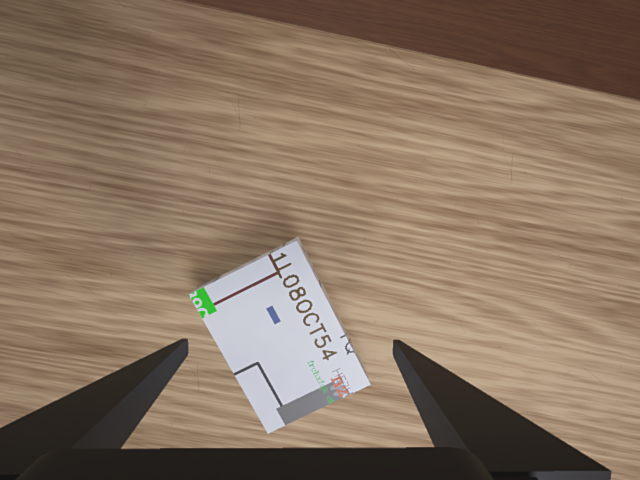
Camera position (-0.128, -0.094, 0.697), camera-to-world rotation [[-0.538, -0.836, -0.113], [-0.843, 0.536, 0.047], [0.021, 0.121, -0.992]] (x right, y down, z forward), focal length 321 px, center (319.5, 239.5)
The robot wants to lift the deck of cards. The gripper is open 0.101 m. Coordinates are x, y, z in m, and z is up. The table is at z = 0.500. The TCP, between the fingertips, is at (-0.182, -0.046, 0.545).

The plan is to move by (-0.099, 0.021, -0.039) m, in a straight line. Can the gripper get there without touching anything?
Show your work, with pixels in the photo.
Path of the gripper's tip: (291, 346) to (351, 457)
Height above the table: 0.045 m to 0.005 m
Nothing is in the way.
Answer: Yes.
